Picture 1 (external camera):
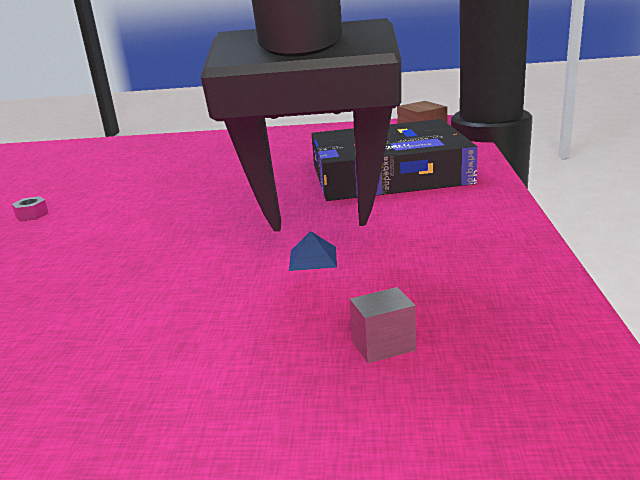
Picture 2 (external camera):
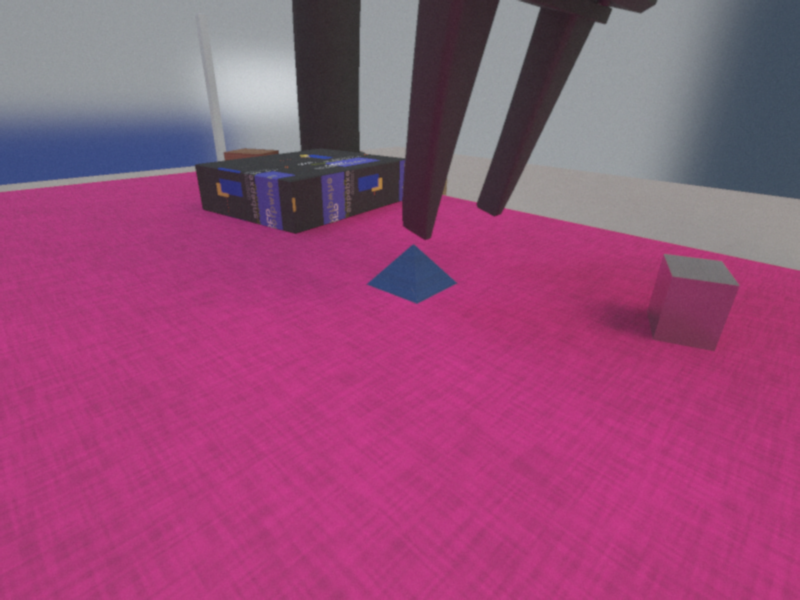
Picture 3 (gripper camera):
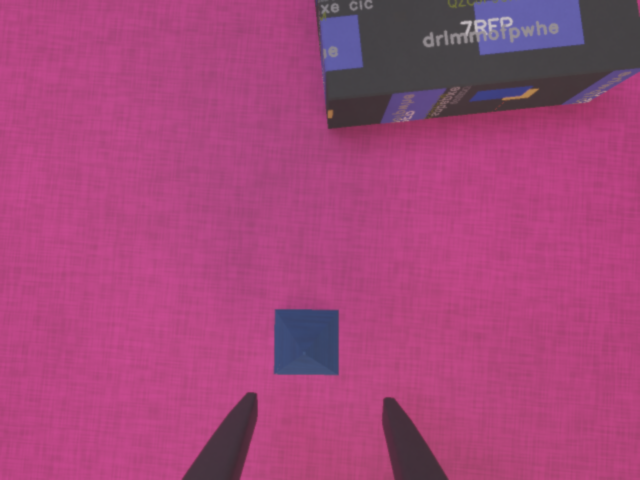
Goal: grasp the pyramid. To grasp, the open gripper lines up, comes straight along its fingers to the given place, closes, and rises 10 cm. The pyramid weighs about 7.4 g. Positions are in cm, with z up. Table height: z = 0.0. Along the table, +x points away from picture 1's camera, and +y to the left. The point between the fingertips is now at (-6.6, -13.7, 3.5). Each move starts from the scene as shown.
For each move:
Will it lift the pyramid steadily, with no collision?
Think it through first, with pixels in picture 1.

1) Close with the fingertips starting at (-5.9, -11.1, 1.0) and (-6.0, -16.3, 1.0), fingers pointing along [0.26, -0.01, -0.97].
Open fingertips: (285, 255) and (360, 250)
Their height above the table: 1.0 cm
Way in: clear.
The fingers overlap it by 0.3 cm from their tips.
They meet a corner or a slope.
That's too steep for friction to hold.
Answer: No

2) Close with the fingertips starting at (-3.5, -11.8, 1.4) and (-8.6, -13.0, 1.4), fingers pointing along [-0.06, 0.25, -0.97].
Open fingertips: (296, 235) and (311, 265)
Their height above the table: 1.4 cm
Way in: clear.
The fingers overlap it by 0.9 cm from their tips.
They meet a corner or a slope.
That's too steep for friction to hold.
Answer: No
